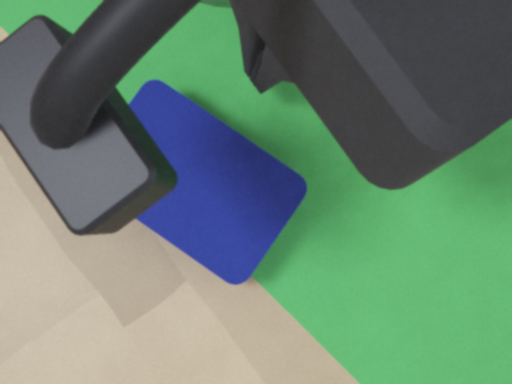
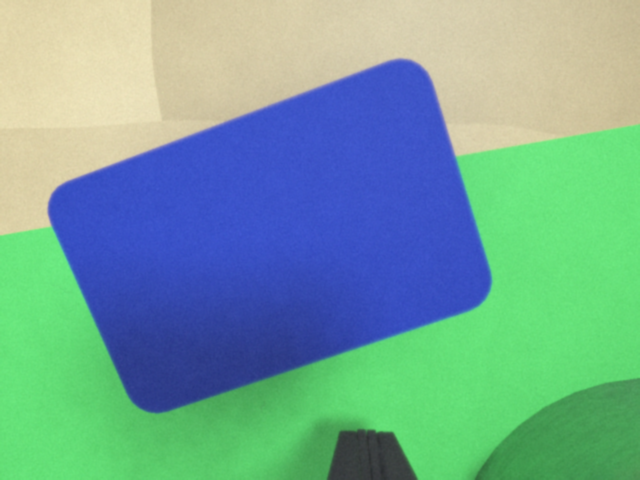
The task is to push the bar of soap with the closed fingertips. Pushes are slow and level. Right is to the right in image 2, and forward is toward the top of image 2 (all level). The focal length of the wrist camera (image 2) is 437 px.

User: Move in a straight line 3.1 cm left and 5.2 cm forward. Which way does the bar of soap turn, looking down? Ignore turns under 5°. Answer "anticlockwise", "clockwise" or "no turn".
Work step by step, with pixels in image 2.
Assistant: The push goes from (364, 453) to (224, 230).
In image 2, it goes mostly up.
The center of mass is at (277, 238).
The push's line passes left of the center of mass.
Pushing up, left of the center of mass, turns it clockwise.
Answer: clockwise
